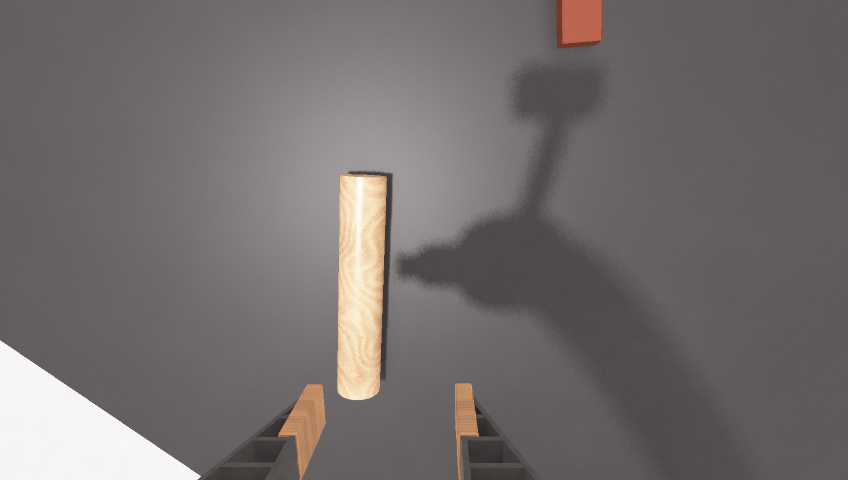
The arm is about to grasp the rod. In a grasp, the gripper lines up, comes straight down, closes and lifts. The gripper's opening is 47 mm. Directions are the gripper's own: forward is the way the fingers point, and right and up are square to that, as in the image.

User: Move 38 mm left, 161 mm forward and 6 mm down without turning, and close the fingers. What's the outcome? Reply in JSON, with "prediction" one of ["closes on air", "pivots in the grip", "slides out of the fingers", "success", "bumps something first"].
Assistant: {"prediction": "success"}
